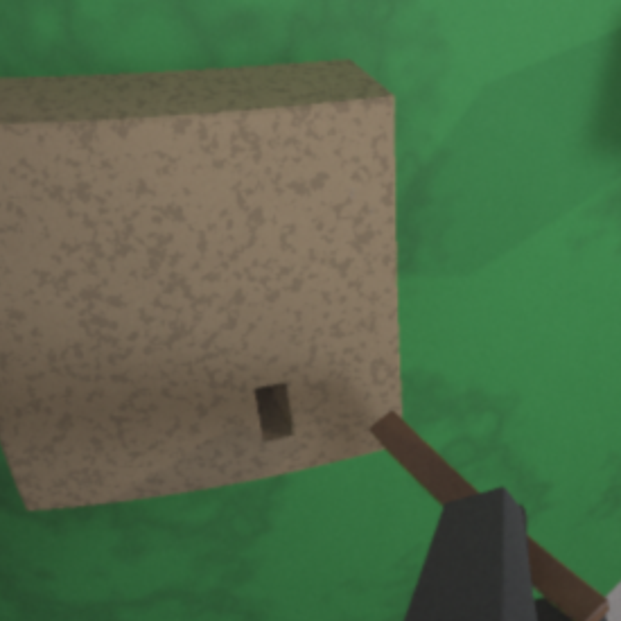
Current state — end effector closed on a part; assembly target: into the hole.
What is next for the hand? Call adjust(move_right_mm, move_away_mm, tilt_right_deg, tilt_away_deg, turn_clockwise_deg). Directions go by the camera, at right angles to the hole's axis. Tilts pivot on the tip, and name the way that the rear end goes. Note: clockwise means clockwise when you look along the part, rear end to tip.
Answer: adjust(-17.3, -5.0, -11, -19, 24)
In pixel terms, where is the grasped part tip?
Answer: [388, 430]
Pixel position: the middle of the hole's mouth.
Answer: [274, 413]
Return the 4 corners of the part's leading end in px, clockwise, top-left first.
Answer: [369, 427], [390, 410], [406, 432], [387, 448]
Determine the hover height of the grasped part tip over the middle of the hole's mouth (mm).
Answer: 11.9
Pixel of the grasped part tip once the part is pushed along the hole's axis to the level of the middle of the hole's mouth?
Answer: [364, 393]
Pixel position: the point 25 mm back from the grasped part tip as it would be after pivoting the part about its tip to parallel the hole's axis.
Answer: [453, 519]
